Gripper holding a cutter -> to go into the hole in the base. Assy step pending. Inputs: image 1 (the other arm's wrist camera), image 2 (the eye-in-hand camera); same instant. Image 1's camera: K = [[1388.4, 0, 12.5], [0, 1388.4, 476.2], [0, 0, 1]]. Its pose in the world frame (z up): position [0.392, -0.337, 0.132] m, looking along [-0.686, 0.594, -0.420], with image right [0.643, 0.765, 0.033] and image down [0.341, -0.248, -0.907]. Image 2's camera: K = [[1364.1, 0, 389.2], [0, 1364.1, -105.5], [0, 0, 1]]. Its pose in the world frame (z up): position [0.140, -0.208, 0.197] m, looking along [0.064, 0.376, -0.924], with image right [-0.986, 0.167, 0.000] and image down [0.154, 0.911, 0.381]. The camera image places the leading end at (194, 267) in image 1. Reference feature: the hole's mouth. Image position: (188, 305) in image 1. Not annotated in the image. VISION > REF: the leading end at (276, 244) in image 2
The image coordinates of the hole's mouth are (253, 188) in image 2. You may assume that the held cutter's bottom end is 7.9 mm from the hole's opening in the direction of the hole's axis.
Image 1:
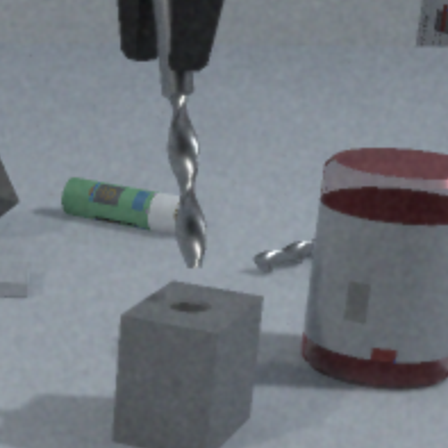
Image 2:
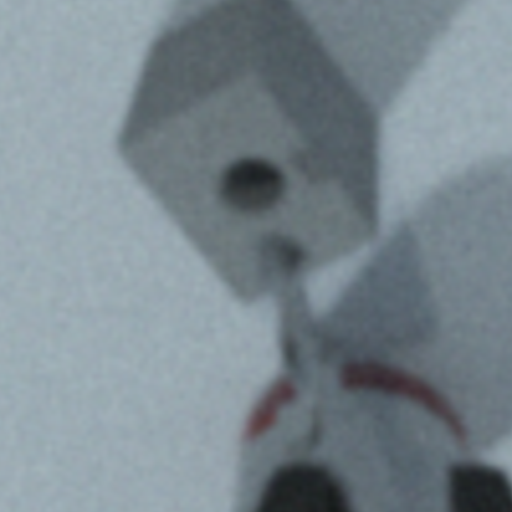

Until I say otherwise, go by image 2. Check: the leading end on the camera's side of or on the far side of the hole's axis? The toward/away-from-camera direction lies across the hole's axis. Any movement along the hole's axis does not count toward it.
far side
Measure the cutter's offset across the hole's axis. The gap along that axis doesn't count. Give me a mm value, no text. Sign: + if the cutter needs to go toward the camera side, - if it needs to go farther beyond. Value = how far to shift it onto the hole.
3.2
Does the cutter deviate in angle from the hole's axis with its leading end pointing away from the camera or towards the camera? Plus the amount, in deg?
3° away
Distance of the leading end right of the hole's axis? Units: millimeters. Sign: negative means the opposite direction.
+4.3
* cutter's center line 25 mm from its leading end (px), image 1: (184, 160)
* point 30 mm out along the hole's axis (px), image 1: (199, 179)
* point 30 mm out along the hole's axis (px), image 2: (230, 329)
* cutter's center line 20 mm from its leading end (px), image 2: (307, 336)
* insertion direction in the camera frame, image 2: [0.00, -0.38, 0.92]
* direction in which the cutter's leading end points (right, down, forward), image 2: [-0.27, -0.35, 0.90]
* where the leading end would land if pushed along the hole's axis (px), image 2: (280, 210)
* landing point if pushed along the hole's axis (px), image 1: (191, 298)
